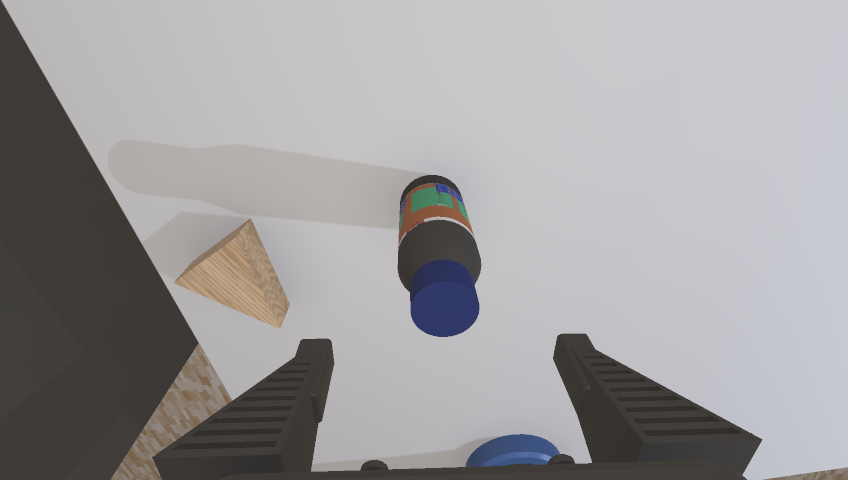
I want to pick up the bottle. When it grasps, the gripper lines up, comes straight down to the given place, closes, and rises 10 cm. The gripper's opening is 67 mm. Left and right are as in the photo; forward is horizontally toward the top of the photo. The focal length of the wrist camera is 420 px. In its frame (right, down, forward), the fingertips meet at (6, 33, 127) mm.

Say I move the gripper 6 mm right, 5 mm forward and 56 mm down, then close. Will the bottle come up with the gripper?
No.

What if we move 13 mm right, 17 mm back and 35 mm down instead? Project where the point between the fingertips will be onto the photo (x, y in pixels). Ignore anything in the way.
(470, 318)

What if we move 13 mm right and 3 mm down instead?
(484, 341)
